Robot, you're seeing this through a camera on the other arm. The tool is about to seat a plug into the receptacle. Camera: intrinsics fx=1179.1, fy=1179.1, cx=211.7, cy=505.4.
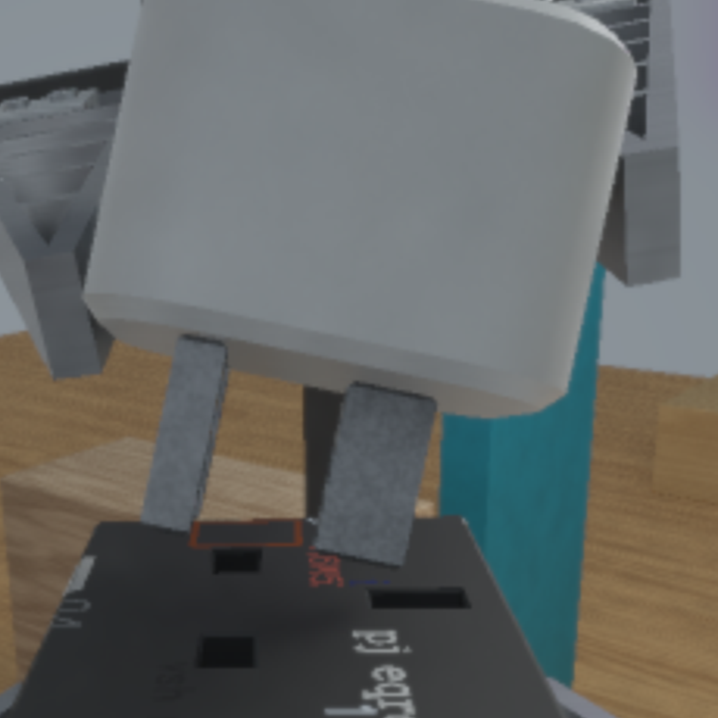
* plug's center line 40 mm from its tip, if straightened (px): (266, 78)
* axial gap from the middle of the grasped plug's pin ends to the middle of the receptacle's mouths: 5.5 mm
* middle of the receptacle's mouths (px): (335, 599)
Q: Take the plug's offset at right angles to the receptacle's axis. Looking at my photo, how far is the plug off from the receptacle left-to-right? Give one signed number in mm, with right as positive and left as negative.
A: -5.4 mm
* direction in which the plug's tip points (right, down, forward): [-0.20, 0.98, 0.05]
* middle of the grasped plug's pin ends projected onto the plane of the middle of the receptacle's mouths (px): (276, 599)
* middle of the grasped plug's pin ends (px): (275, 543)
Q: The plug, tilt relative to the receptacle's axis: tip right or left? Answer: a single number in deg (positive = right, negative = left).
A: -13
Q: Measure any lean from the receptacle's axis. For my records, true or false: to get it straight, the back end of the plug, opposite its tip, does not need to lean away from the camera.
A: True
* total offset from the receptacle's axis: 5.4 mm
